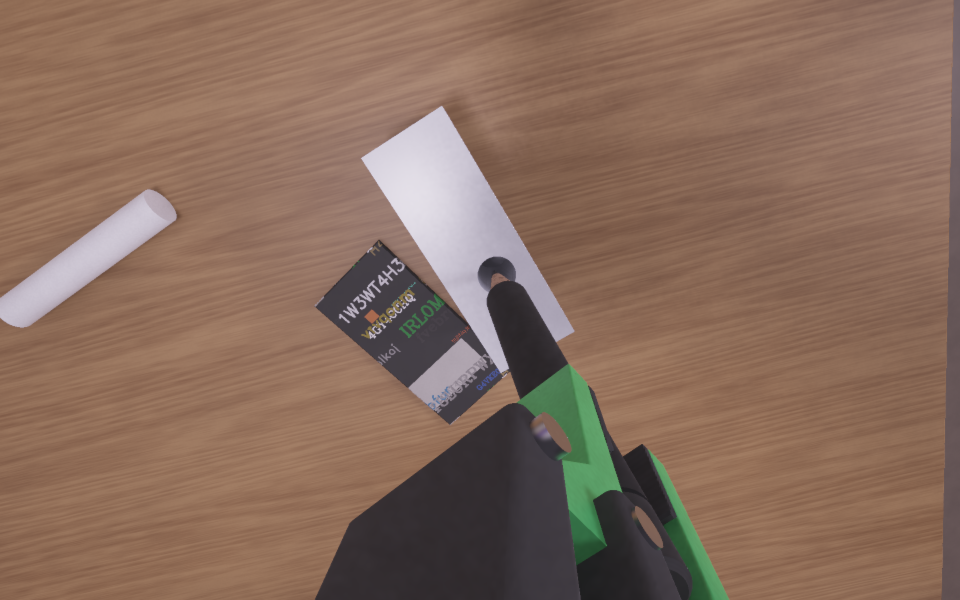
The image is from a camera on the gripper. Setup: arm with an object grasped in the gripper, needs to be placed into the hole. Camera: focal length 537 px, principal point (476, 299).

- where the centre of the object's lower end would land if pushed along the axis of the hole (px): (494, 272)
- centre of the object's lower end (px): (494, 272)
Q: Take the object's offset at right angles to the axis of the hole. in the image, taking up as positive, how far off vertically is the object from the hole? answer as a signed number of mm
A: +1.2 mm
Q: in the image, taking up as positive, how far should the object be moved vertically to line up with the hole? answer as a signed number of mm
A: -1.2 mm
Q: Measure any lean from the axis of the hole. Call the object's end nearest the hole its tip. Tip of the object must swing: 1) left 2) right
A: 2
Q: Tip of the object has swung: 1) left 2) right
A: 1
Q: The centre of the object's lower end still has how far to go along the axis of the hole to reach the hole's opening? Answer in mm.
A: Hard to tell from nearly end-on: probably 0 to 15 mm. A look from the side would help.
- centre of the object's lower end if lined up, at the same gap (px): (496, 275)
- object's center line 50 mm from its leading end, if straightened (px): (505, 317)
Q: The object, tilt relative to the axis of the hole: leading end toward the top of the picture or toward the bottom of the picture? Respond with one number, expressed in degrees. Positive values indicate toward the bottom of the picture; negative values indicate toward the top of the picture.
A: -4
